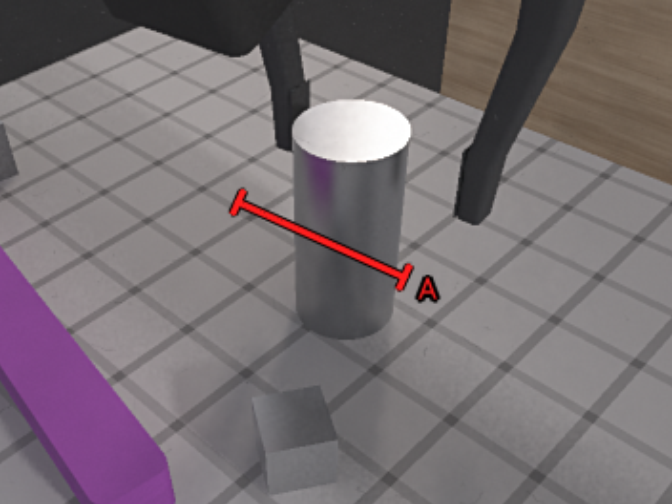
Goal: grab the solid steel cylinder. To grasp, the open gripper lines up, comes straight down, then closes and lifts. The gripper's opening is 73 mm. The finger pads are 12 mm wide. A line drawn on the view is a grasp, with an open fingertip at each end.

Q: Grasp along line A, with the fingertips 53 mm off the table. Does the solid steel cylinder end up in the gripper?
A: No.
